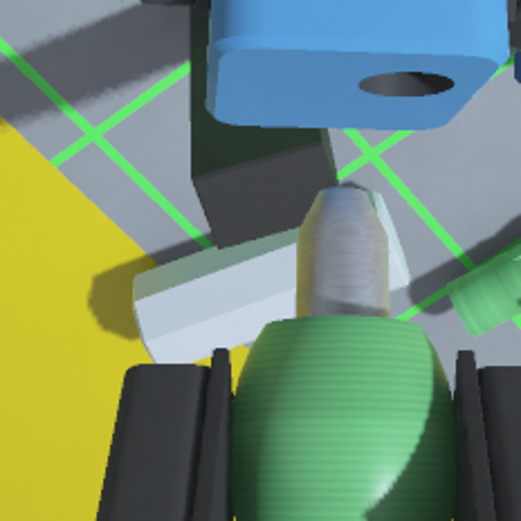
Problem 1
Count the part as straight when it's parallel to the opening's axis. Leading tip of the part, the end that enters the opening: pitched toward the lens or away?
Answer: Away
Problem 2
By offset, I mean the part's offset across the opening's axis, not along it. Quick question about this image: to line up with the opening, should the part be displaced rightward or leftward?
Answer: It should be displaced rightward.
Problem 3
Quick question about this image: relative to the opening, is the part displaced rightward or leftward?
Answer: It's displaced leftward.
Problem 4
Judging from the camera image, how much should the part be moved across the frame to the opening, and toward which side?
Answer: 6.6 mm toward the right
